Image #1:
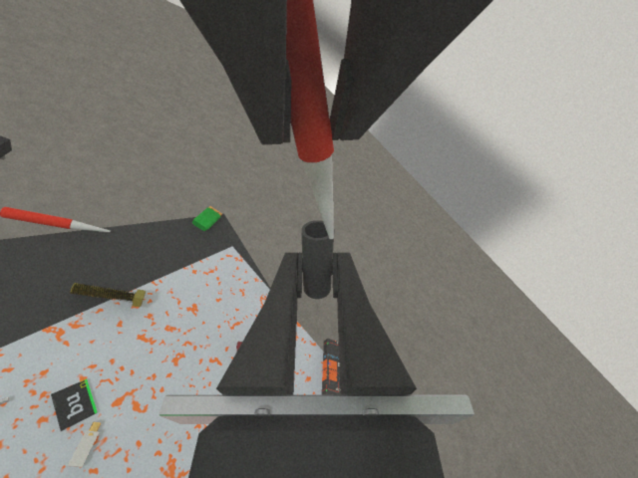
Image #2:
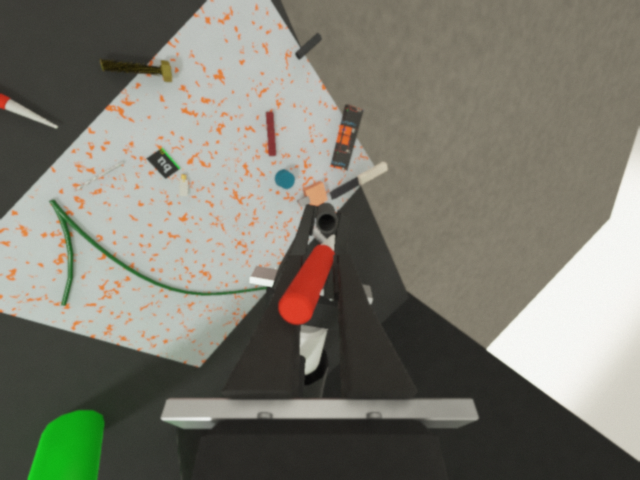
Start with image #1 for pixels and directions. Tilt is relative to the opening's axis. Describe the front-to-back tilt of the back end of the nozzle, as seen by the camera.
Leaning toward the camera
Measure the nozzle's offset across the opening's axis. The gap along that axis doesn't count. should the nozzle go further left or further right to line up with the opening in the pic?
further left
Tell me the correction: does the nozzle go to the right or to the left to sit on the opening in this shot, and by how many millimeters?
To the left, 6.1 millimeters
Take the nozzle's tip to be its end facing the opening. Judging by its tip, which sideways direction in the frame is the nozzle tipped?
Right
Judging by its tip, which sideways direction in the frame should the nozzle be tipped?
Left
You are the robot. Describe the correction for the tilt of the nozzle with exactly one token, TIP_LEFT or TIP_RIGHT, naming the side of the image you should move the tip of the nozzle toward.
TIP_LEFT
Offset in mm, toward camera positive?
7.6 mm
